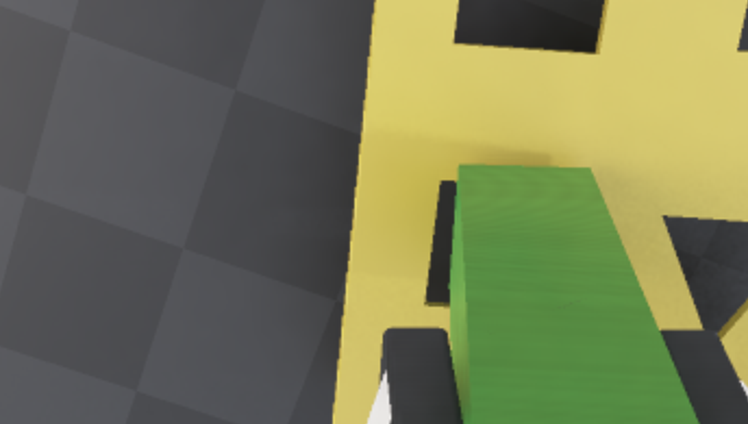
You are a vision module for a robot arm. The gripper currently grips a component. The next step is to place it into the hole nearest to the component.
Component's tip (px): [517, 228]
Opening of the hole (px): [496, 248]
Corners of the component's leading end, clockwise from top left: [458, 163], [590, 167], [574, 290], [449, 285]
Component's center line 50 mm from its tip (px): [537, 330]
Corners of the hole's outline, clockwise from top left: [440, 180], [571, 189], [549, 314], [424, 305]
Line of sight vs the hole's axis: 18°
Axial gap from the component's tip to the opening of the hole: 4 mm
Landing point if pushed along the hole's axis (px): [514, 223]
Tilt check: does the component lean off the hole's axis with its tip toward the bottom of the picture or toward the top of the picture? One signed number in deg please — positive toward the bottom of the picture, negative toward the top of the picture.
-4
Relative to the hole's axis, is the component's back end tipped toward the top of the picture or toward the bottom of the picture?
Down
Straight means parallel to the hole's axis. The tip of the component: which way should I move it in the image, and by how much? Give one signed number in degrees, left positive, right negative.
6°
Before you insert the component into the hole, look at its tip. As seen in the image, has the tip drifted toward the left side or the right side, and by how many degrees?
The right side, 6 degrees
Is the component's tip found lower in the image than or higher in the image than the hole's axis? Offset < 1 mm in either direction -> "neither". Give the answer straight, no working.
Higher
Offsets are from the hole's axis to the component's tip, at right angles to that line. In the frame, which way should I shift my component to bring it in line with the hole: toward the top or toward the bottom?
bottom
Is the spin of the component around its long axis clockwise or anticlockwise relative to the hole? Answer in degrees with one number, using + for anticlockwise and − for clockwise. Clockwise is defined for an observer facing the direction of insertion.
4
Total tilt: 8°
